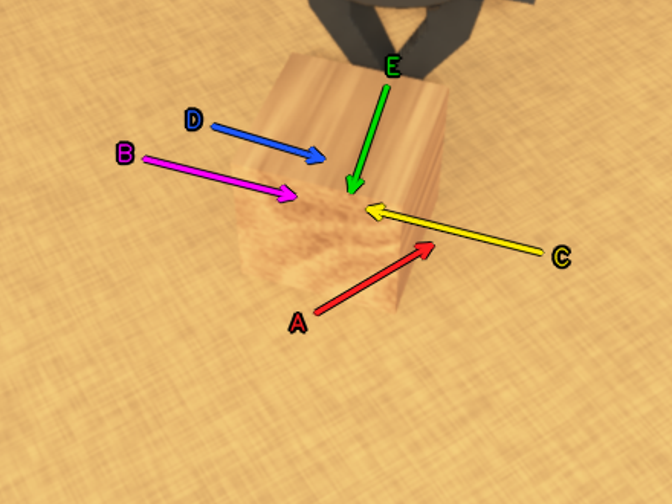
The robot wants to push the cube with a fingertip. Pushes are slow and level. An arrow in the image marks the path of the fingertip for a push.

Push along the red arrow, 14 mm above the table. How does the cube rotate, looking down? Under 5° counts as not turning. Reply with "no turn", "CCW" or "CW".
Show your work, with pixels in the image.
The push goes from (316, 312) to (430, 245).
In the image, it goes mostly right.
The center of mass is at (343, 182). Projected to the push's height, it's at (343, 205).
The push's line passes below the center of mass.
Pushing right, below the center of mass, turns it counterclockwise.
Answer: CCW
